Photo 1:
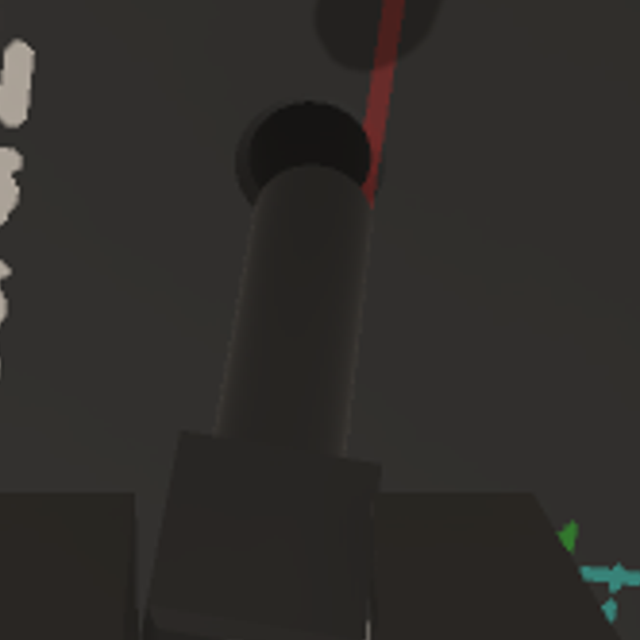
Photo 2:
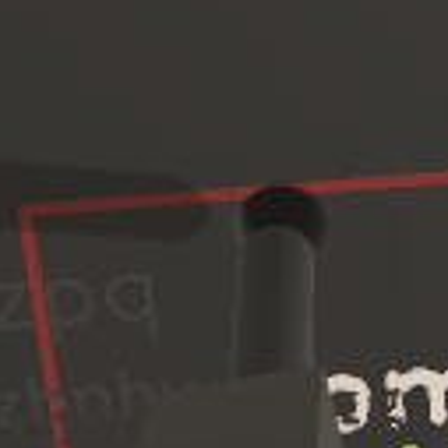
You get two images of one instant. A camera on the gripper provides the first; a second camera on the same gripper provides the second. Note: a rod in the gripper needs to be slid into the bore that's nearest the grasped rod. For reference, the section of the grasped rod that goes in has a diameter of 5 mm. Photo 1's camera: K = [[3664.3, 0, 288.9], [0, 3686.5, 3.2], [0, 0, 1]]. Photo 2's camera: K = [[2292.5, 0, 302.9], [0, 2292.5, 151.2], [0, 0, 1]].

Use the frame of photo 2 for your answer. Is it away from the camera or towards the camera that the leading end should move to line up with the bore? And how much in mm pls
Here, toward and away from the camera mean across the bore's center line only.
Away, 0.1 mm
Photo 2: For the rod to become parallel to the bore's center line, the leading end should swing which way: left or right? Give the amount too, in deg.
Left, 0.3°
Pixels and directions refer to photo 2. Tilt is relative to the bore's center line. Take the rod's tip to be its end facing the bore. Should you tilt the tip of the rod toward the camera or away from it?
away
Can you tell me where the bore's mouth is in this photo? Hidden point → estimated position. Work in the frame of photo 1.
(310, 163)
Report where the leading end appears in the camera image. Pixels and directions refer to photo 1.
(314, 212)
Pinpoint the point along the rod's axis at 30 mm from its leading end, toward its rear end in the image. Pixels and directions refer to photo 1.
(256, 597)
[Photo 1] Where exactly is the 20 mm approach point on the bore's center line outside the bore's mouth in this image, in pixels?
(312, 402)
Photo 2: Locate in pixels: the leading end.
(276, 252)
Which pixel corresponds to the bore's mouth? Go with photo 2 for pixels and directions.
(278, 223)
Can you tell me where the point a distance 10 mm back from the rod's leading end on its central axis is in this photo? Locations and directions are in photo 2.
(272, 335)
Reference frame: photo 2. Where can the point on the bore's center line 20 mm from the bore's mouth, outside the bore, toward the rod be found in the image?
(272, 372)
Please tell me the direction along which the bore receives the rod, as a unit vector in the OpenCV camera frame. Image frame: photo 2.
[0.01, -0.43, 0.90]
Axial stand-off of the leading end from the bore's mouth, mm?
4.5 mm
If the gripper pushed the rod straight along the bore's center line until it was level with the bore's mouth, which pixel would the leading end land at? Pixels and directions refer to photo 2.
(278, 221)
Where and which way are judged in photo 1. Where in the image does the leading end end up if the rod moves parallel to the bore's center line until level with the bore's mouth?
(313, 163)
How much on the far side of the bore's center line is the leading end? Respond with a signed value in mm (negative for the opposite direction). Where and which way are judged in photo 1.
0.0
